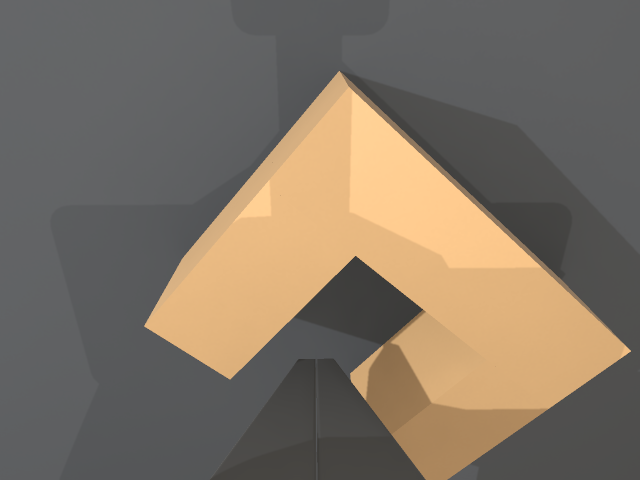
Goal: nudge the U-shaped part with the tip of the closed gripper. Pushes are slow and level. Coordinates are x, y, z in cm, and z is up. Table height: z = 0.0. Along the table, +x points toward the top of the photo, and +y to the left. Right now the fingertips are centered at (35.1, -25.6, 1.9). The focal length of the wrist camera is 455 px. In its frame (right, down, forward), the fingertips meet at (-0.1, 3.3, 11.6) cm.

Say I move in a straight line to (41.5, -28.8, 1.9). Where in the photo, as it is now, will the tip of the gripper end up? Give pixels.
(480, 116)

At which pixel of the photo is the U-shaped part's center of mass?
(397, 286)

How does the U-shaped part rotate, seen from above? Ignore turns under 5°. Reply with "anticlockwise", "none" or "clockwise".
clockwise
